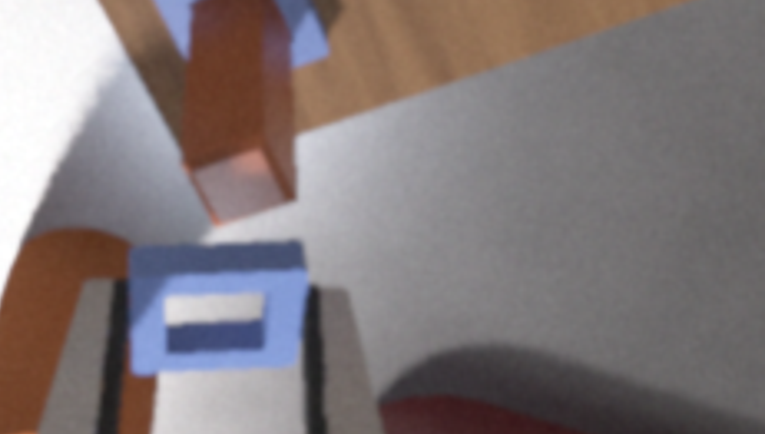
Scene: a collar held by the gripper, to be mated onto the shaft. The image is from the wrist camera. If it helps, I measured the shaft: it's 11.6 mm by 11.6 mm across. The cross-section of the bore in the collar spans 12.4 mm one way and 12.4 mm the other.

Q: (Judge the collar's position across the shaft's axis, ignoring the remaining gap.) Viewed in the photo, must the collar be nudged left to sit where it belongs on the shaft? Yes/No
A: No
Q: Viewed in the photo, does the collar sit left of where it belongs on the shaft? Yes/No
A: Yes
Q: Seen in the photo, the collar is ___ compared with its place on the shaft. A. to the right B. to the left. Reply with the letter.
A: B
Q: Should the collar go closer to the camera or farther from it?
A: Closer
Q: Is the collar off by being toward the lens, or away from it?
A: Away from the lens, 7 mm.
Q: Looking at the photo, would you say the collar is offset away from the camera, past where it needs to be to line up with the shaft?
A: Yes
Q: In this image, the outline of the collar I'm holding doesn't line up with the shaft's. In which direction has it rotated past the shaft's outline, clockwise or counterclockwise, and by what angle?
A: Clockwise, 25.1°.
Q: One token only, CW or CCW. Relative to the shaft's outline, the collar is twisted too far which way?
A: CW
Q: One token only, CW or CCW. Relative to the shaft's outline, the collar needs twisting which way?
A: CCW
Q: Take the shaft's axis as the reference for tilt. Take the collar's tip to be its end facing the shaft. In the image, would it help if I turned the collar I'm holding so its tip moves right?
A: Yes
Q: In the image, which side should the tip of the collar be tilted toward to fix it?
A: Right
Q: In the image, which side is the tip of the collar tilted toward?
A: Left
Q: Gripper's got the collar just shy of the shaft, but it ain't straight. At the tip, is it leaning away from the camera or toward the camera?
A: Toward
